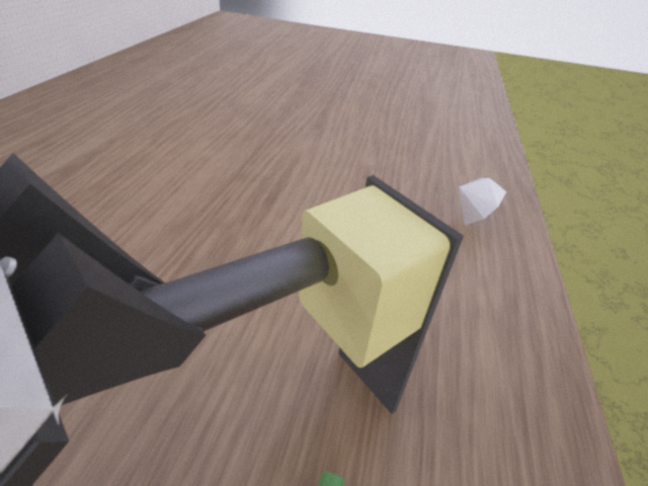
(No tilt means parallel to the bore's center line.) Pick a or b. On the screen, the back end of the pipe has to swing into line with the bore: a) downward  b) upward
a
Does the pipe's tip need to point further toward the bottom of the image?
No
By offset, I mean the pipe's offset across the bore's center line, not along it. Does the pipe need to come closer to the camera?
Yes.
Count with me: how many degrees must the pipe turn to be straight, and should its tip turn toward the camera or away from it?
9 degrees, toward the camera.
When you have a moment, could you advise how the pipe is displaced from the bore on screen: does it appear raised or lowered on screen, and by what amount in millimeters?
Raised, 3.5 mm
